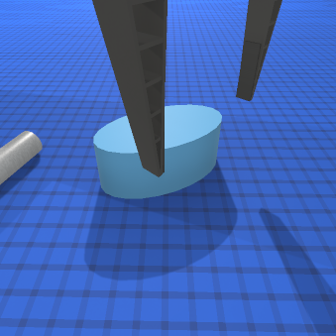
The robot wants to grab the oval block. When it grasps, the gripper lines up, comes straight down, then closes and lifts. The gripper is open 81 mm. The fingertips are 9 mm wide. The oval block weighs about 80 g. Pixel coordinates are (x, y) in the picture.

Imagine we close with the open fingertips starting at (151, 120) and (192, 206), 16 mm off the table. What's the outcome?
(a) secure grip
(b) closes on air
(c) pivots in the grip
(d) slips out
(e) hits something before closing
a
